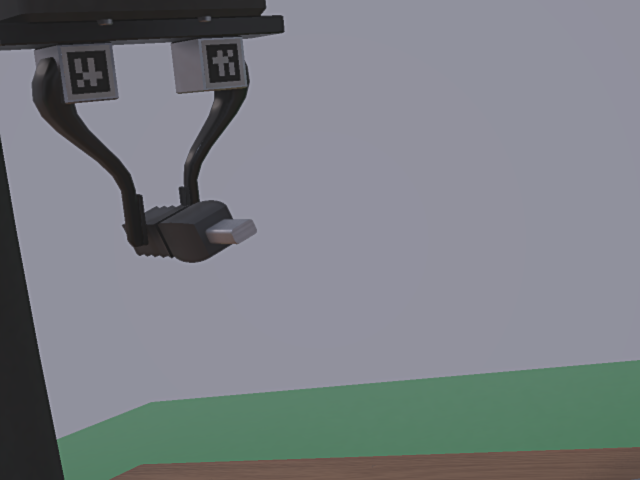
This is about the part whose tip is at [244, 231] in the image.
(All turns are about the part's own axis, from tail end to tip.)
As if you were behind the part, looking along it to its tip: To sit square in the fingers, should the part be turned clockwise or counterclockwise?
counterclockwise
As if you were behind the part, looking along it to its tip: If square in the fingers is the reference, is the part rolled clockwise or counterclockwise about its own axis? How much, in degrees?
clockwise, 18 degrees
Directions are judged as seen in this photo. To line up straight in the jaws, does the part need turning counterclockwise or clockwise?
clockwise
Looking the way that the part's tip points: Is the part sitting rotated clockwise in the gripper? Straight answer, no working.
yes
